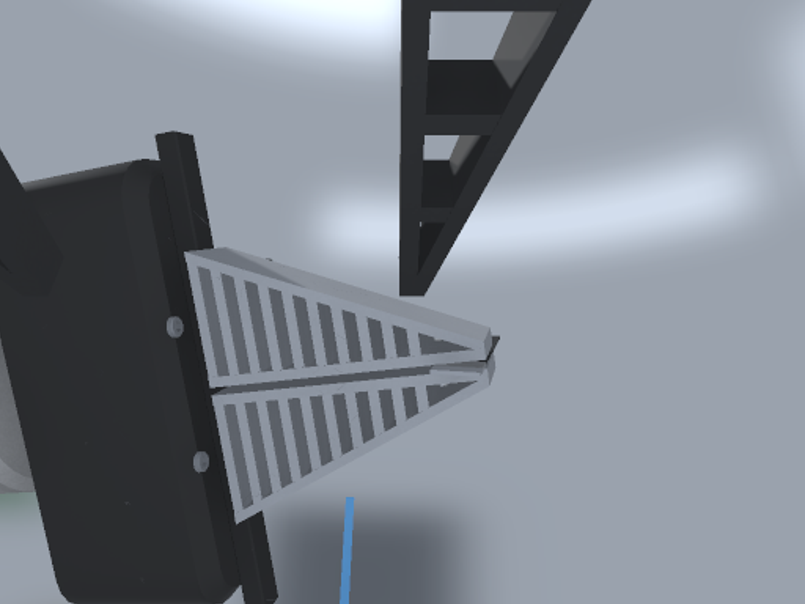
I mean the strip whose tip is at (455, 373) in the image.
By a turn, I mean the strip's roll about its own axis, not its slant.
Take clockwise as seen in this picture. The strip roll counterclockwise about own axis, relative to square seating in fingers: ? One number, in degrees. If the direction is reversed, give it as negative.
-8
